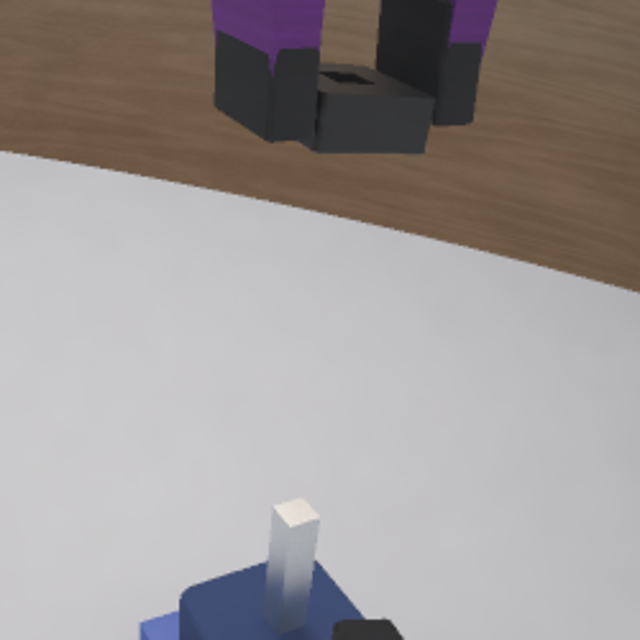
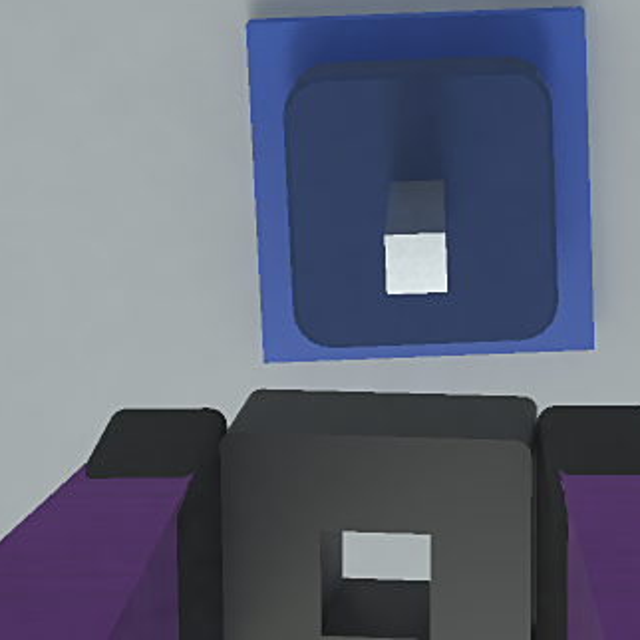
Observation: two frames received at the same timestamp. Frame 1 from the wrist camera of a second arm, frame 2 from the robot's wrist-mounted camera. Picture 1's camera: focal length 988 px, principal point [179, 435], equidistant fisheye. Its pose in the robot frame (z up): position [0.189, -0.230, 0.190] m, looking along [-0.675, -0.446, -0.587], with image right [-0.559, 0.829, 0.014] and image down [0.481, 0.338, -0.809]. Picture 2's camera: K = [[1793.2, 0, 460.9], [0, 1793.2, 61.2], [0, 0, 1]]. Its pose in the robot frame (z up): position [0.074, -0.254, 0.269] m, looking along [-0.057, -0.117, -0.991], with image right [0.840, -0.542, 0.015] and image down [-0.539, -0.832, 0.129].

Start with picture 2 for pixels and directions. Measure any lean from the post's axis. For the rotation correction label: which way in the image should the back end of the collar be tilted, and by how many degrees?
Right, 6°
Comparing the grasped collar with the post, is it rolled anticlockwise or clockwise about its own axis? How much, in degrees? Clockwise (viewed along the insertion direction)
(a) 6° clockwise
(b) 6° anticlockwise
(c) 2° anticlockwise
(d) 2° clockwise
d
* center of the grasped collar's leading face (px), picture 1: [336, 133]
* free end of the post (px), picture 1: [296, 511]
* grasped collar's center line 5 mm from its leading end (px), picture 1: [341, 105]
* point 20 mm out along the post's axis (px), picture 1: [305, 435]
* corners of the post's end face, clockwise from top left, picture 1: [272, 506], [302, 497], [320, 517], [290, 527]
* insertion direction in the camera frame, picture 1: [-0.01, 0.81, 0.59]
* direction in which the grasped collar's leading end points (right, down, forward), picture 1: [-0.11, 0.83, 0.54]
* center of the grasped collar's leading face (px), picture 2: [393, 530]
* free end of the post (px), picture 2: [416, 263]
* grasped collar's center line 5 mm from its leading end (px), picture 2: [384, 557]
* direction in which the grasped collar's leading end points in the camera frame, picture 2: [0.09, -0.14, 0.99]
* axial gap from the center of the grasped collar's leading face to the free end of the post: 82 mm
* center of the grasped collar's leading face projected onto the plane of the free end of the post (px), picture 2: [408, 269]
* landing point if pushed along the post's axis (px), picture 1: [298, 508]
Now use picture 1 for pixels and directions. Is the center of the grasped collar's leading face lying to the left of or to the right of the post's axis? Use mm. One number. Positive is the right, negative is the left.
0
